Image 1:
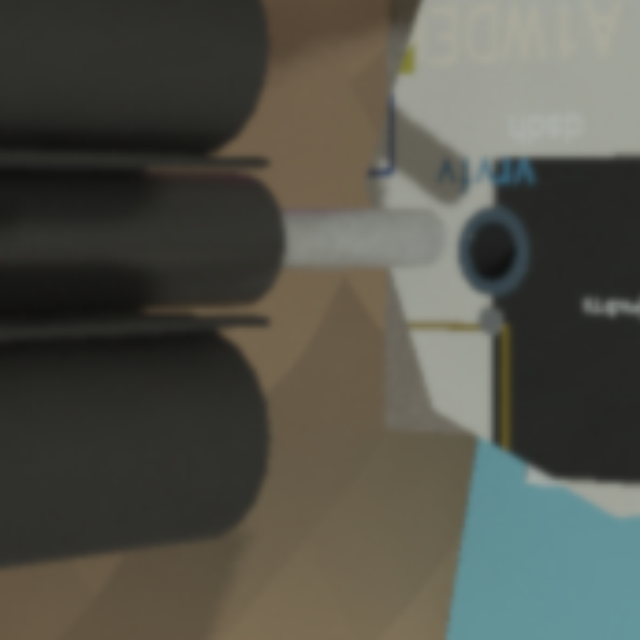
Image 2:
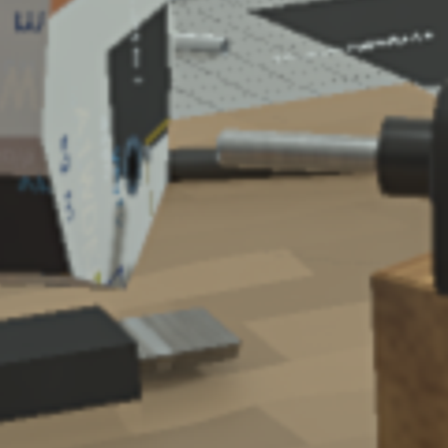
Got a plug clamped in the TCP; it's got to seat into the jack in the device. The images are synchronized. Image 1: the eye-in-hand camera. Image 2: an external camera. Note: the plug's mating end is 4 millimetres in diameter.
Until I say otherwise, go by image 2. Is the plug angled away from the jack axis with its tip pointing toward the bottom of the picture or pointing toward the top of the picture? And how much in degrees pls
up, 2°

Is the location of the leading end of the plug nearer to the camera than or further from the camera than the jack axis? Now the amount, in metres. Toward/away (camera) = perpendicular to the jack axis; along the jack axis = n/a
nearer, 0.002 m

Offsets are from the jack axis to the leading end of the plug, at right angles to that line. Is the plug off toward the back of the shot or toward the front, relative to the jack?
Toward the front

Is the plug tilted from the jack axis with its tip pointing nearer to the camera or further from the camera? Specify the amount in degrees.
nearer, 1°

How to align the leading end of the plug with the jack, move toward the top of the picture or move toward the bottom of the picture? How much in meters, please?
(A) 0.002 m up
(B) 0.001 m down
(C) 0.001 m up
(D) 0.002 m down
D

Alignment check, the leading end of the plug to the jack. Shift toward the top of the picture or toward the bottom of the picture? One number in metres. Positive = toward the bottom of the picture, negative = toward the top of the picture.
0.002

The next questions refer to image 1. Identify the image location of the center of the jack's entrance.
[492, 251]

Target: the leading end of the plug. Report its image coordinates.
[430, 237]

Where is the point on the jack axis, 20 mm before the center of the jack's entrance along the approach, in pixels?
[302, 251]

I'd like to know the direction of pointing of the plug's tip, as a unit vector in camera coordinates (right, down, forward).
[0.56, -0.01, 0.83]

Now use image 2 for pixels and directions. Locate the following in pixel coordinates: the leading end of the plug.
[219, 147]

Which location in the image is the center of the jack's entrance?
[132, 166]

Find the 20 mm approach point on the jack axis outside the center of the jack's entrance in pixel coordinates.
[311, 171]

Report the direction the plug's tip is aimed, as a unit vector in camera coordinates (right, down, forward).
[-0.95, -0.04, 0.32]

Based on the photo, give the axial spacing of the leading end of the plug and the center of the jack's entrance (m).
0.010 m

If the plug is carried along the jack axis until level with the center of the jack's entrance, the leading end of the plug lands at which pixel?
[128, 145]

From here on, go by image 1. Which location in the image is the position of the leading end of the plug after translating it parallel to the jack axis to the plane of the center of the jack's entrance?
[522, 238]

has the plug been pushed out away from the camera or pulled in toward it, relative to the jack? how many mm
pulled in toward the camera, 3 mm

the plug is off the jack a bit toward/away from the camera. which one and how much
toward, 3 mm
